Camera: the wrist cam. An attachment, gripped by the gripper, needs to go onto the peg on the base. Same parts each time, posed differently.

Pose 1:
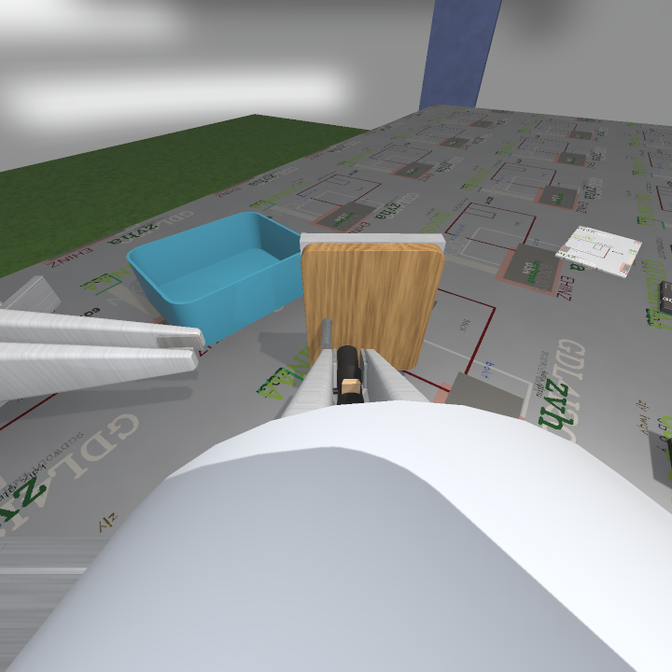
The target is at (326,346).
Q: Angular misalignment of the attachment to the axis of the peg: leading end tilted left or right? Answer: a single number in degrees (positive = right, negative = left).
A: -2
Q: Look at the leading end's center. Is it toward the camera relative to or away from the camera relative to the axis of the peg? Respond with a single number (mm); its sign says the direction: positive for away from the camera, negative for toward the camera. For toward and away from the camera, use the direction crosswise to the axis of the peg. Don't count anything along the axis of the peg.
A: -1.1
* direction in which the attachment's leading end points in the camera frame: [-0.03, -0.70, 0.72]
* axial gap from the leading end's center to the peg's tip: 4.7 mm

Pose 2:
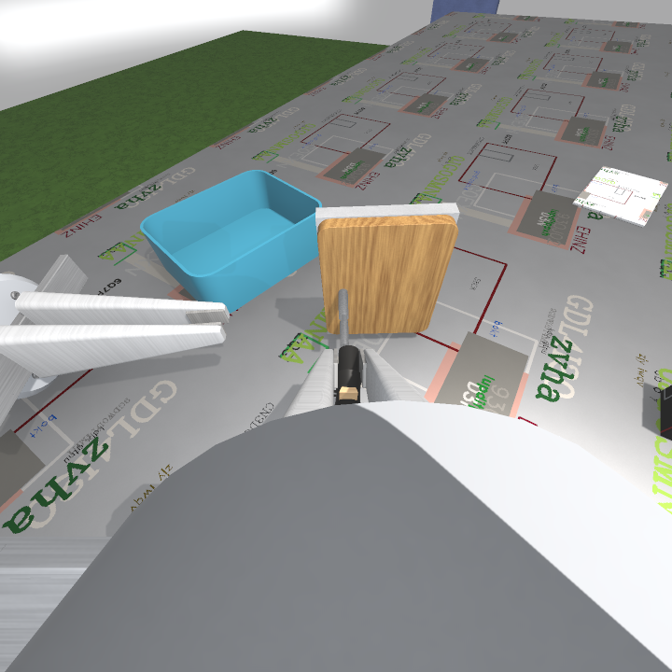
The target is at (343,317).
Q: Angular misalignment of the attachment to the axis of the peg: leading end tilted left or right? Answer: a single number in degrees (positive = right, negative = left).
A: +2
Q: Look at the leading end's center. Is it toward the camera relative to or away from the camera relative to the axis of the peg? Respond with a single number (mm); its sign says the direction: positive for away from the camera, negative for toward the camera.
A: -2.6
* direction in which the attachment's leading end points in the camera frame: [0.04, -0.81, 0.59]
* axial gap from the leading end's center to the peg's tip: 25.4 mm

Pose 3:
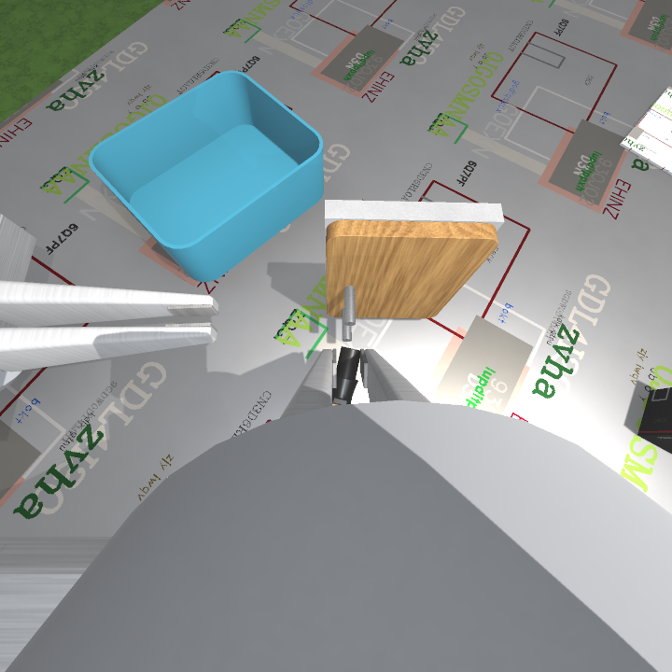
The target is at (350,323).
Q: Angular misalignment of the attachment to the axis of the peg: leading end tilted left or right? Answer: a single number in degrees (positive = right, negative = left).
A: +13
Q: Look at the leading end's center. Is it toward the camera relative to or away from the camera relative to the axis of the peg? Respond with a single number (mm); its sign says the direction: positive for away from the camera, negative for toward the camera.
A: +3.3
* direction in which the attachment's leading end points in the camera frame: [0.22, -0.98, 0.03]
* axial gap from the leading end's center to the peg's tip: 12.8 mm

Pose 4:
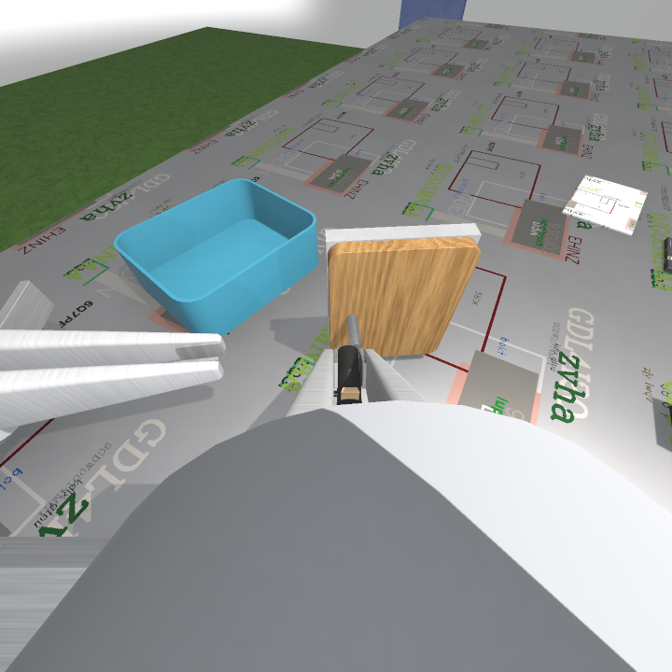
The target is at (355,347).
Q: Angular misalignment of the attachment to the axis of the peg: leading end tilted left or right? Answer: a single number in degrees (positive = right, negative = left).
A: +4
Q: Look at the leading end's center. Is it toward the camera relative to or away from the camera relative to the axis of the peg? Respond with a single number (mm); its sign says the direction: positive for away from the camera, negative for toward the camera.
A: -0.5
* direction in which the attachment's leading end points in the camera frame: [0.00, -0.81, 0.59]
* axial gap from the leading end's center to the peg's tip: 1.7 mm

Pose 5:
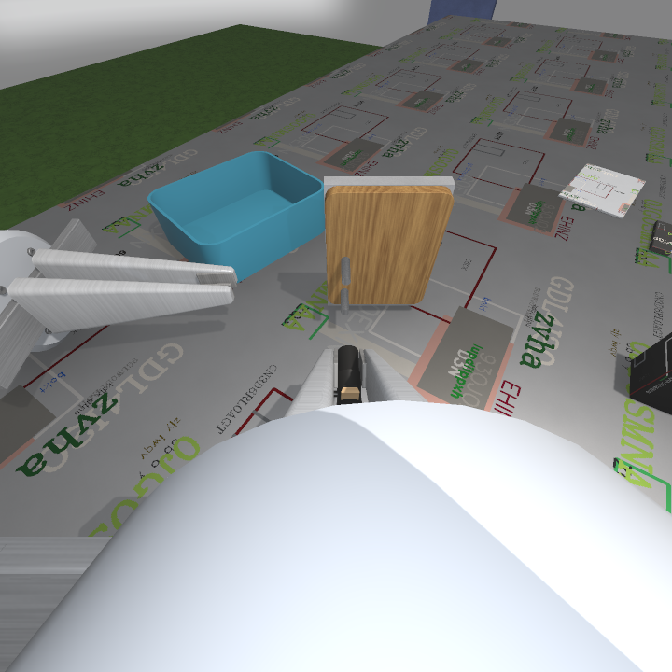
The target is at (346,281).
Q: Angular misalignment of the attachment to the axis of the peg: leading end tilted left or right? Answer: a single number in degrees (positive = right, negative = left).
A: 0
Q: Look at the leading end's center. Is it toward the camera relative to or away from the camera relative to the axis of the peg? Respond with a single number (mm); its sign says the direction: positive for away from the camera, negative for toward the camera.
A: 0.0
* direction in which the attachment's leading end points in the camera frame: [0.00, -0.81, 0.59]
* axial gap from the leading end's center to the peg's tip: 53.1 mm

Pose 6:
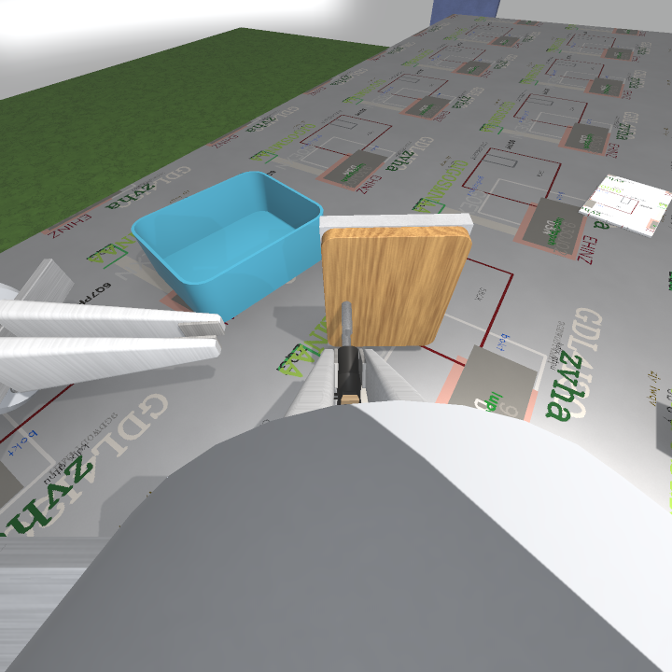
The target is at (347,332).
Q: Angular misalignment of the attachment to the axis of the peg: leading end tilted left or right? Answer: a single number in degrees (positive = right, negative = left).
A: 0
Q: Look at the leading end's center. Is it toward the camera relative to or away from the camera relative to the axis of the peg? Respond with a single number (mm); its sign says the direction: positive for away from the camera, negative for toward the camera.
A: -0.1
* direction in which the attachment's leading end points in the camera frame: [0.00, -0.90, 0.44]
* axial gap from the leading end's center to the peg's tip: 11.5 mm

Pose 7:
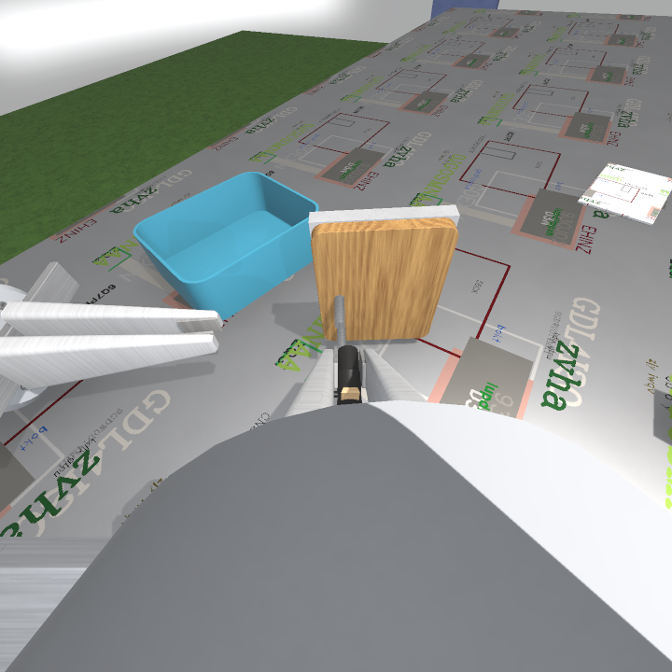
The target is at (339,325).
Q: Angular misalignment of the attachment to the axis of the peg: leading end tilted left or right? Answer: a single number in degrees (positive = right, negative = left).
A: 0
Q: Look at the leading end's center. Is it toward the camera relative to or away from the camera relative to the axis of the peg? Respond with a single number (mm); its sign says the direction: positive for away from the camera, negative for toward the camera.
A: +0.2
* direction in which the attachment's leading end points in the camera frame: [-0.01, -0.81, 0.59]
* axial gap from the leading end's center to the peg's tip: 17.2 mm

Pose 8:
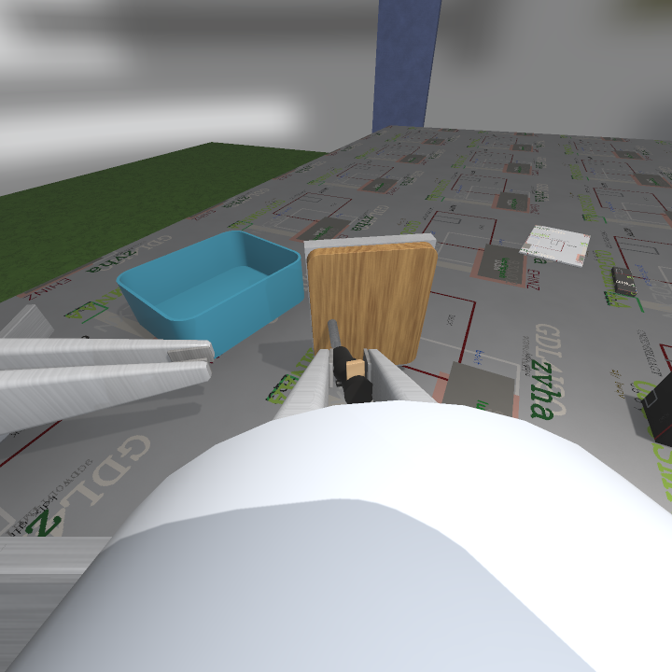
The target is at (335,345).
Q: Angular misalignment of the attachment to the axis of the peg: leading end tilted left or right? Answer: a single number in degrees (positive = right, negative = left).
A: -9
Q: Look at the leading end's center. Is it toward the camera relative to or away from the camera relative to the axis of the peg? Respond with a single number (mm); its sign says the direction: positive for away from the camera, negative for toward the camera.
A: -4.9
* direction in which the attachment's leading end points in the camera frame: [-0.24, -0.42, 0.88]
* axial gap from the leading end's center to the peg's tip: 13.5 mm
